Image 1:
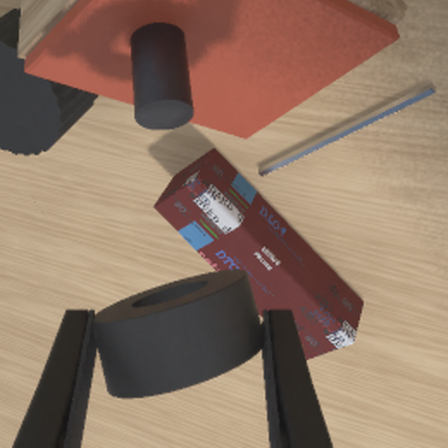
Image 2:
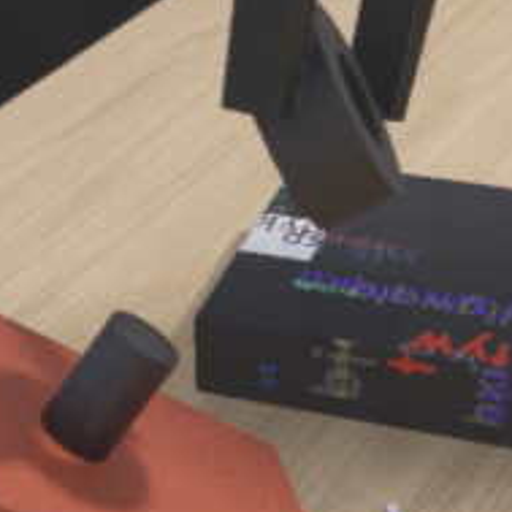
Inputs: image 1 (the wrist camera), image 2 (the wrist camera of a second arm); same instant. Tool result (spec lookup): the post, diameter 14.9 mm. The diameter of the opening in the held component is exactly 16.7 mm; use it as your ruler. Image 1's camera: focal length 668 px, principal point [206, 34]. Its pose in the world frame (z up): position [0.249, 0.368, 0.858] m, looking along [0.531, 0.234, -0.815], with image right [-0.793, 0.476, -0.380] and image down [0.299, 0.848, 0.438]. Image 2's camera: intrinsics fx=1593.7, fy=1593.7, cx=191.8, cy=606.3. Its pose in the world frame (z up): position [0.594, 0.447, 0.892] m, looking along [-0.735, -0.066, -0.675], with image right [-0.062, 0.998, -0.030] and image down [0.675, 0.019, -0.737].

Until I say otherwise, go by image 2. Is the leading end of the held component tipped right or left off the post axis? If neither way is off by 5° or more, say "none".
left

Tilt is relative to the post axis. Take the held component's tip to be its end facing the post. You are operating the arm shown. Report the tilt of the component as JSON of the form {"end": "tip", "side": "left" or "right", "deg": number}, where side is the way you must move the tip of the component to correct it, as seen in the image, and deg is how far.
{"end": "tip", "side": "right", "deg": 26}

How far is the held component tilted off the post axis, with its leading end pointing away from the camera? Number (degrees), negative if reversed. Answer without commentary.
0

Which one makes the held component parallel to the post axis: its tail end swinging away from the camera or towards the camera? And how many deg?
0°

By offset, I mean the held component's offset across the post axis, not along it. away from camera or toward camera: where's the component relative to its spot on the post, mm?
toward camera, 1.8 mm

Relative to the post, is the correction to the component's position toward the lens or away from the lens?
Away from the lens
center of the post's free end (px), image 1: [164, 115]
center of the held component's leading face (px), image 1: [170, 293]
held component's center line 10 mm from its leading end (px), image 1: [182, 342]
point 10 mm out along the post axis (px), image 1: [167, 151]
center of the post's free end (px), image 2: [146, 337]
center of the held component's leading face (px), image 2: [283, 138]
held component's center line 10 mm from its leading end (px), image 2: [337, 110]
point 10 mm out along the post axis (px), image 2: [177, 294]
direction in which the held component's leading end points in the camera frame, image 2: [-0.87, 0.36, 0.35]
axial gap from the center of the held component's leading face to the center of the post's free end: 43.2 mm
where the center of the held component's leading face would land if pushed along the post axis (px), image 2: [139, 336]
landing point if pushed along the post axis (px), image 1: [156, 115]
